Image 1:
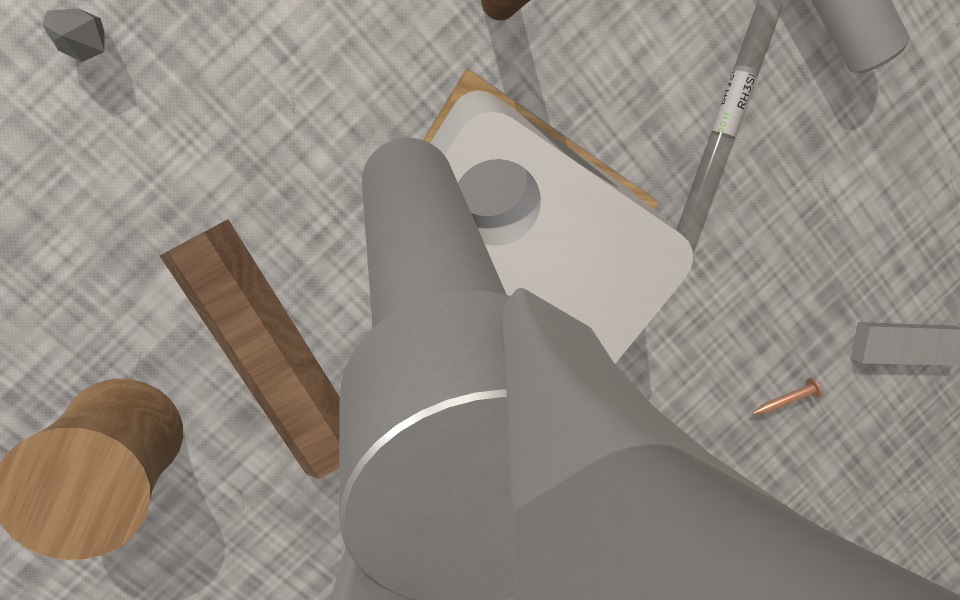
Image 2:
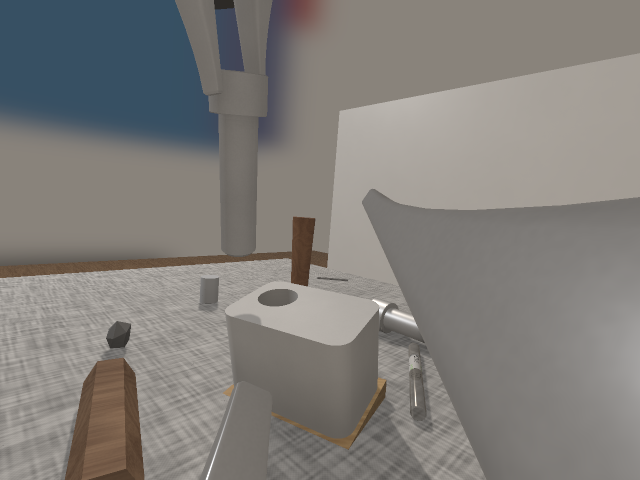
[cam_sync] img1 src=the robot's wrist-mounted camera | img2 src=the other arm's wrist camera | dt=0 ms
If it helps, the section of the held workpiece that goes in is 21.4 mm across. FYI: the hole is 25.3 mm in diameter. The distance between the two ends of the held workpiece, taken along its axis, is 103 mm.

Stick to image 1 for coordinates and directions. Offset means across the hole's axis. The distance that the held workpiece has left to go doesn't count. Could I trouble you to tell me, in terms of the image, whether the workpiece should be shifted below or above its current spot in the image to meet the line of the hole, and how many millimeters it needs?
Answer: Below, 13.5 mm

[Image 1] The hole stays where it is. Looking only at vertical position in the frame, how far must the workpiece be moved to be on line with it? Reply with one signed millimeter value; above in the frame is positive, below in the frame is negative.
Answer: -13.5 mm

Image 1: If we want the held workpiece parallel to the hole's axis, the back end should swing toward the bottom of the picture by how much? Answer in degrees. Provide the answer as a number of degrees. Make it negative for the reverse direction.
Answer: -7

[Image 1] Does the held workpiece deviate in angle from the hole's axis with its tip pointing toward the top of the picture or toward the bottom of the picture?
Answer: Up

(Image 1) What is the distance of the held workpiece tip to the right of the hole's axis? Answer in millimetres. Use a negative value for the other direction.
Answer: -24.0

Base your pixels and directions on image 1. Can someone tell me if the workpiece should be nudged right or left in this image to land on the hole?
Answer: It should be nudged right.

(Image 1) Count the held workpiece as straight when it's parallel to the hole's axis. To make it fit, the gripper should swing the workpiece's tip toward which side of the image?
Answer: Right

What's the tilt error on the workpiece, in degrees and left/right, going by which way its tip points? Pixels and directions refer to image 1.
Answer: 6° left
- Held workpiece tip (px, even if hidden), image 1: (407, 179)
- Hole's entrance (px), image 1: (496, 203)
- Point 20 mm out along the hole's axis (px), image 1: (503, 223)
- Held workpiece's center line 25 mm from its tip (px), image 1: (417, 220)
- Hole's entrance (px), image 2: (278, 297)
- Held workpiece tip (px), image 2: (238, 251)
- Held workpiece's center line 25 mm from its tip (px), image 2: (238, 214)
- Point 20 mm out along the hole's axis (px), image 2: (275, 267)
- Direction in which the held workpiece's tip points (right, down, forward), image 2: [-0.09, 0.92, 0.38]
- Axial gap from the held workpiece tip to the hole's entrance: 27.3 mm
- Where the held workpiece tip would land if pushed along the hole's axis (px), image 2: (242, 290)
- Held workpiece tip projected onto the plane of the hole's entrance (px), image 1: (410, 157)

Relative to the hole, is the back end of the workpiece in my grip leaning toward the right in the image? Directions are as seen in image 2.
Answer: Yes

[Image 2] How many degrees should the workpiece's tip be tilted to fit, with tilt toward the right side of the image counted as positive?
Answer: 5°
